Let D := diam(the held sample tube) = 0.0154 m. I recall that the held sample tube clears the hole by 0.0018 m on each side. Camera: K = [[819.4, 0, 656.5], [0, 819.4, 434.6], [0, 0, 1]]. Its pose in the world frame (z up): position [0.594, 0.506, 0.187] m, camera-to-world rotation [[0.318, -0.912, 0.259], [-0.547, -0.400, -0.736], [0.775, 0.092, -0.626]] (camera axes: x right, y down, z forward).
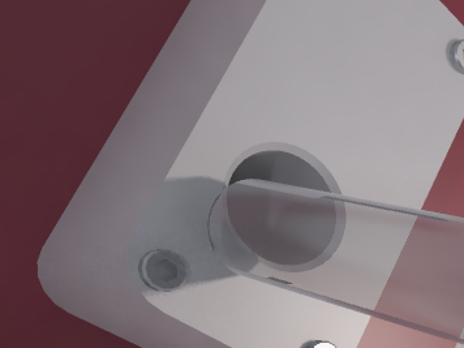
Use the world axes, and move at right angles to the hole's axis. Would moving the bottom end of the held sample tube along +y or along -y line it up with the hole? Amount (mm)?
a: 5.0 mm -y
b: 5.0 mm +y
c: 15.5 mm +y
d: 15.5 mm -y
a
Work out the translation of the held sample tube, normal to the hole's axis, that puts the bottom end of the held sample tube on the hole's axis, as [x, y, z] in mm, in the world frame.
[8.0, -5.0, 0.0]
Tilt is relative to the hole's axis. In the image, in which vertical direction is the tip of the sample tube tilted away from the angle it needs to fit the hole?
Up
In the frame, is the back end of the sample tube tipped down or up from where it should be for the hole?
down
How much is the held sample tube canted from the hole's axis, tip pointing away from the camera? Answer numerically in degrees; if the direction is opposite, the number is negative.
-1.4
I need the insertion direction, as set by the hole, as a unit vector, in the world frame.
[0.00, 0.00, -1.00]
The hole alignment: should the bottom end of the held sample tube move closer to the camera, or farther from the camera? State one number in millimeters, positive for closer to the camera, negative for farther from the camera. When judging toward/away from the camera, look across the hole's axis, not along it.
-9.1
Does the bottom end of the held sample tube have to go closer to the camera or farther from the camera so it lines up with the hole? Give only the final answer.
farther
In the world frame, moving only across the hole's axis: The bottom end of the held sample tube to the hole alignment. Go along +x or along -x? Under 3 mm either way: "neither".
+x
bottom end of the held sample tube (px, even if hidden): [253, 228]
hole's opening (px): [287, 208]
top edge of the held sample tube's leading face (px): [245, 183]
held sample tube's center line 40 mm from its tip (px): [416, 269]
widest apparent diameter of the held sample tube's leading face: 90 px
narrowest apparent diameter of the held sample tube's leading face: 84 px
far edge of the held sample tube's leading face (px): [293, 222]
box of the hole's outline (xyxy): [230, 149, 339, 264]
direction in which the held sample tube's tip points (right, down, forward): [-0.80, -0.27, 0.53]
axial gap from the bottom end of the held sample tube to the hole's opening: 5.0 mm
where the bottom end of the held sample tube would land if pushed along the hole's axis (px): [239, 230]
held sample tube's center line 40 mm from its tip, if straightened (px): [399, 208]
